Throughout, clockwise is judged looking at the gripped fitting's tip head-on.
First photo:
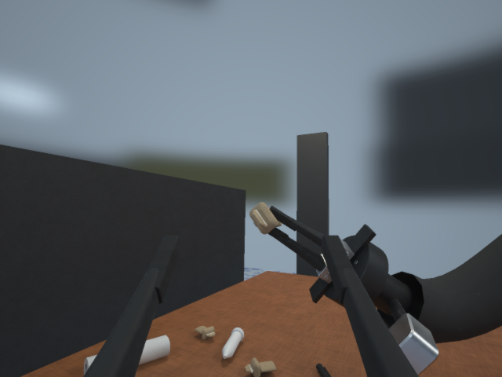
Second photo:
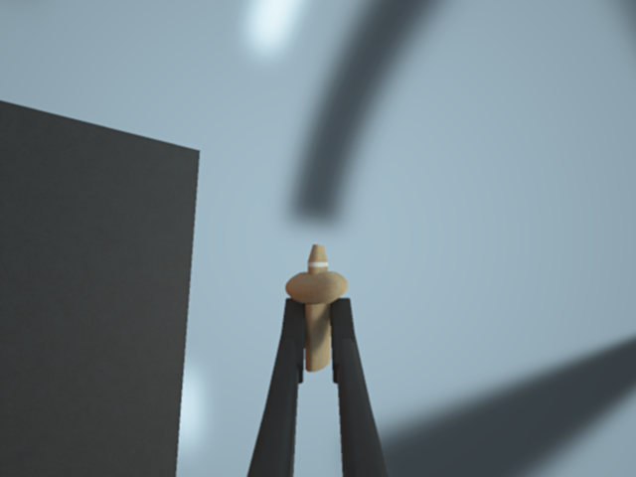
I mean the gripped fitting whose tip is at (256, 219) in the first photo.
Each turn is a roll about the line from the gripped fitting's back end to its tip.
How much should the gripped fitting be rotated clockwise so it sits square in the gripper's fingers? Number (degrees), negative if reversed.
-13.6
